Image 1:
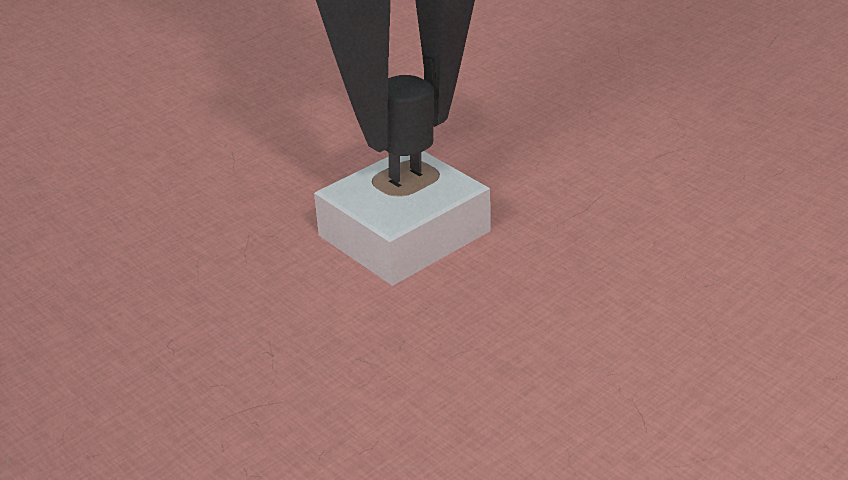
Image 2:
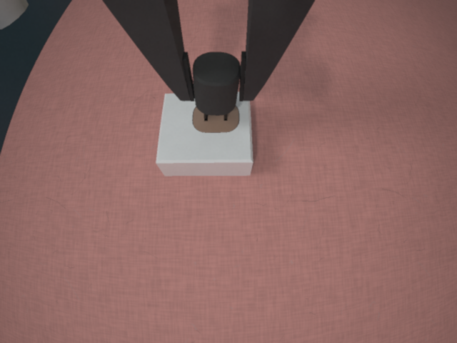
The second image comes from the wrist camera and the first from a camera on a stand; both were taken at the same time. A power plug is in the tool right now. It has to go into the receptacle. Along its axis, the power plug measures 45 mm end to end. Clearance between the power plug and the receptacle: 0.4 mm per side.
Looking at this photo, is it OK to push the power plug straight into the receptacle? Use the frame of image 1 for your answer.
Not yet. Tilt the power plug's tail end 3° left and 2° closer to the camera, pivoting on its tip. Then push it straight in.
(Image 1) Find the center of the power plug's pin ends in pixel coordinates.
(405, 175)
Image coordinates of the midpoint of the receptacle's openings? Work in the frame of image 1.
(405, 177)
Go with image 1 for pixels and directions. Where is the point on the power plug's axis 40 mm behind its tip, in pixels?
(404, 96)
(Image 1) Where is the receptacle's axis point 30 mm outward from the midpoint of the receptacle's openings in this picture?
(402, 120)
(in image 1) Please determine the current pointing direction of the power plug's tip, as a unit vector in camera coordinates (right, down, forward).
[-0.01, 0.84, 0.55]
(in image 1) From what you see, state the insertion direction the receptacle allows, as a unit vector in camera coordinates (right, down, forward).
[0.04, 0.81, 0.58]
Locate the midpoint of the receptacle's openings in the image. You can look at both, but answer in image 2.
(215, 116)
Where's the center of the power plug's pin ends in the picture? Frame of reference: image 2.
(215, 114)
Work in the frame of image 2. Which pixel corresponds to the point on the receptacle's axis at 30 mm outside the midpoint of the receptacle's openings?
(213, 86)
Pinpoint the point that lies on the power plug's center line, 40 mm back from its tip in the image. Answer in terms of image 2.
(216, 72)
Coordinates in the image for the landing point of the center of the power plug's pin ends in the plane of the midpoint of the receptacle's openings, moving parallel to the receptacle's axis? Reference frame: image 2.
(215, 116)
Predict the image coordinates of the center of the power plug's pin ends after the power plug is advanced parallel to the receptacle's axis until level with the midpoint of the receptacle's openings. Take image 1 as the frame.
(405, 178)
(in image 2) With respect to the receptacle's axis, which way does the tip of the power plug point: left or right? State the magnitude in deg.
Left, 3°
